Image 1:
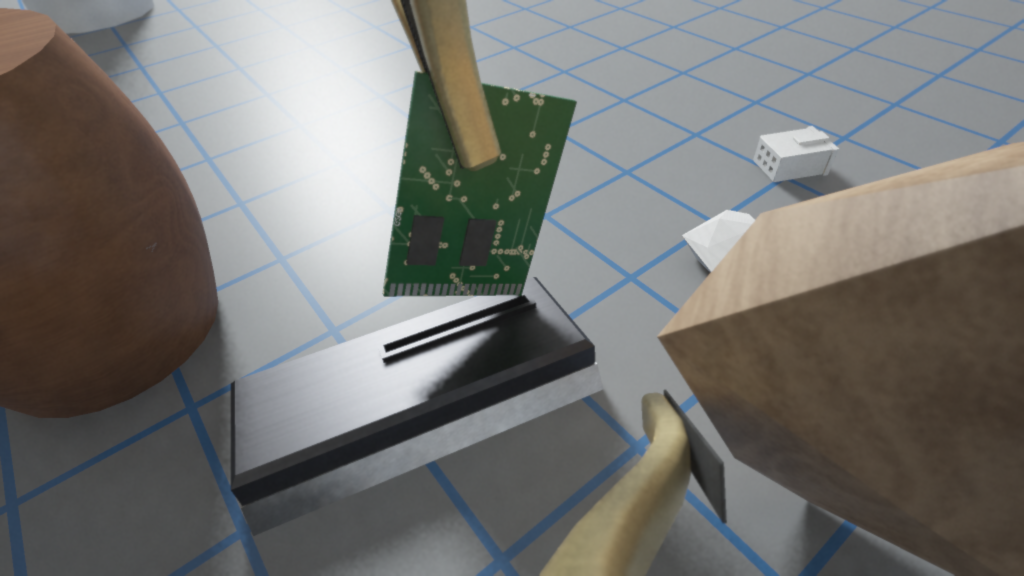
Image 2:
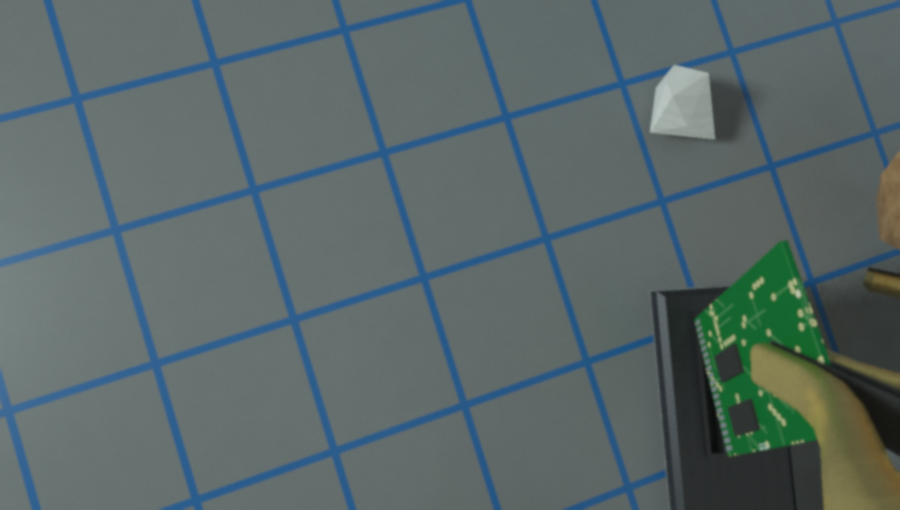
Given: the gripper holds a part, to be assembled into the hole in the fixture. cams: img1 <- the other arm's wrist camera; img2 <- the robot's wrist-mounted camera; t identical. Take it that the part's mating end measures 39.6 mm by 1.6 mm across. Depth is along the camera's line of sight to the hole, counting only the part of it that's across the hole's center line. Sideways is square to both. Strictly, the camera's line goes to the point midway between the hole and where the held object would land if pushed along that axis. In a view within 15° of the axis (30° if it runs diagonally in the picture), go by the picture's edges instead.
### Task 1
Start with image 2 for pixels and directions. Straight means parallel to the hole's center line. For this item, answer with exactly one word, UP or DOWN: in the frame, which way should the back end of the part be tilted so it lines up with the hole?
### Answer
DOWN
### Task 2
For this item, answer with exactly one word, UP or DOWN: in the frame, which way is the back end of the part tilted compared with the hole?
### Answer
UP
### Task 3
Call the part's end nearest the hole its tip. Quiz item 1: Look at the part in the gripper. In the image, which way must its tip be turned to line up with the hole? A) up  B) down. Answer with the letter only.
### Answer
A
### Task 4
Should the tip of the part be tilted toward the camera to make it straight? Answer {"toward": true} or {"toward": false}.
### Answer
{"toward": true}
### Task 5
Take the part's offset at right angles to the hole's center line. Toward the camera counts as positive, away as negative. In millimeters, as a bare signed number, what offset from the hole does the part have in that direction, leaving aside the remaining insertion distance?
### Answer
3
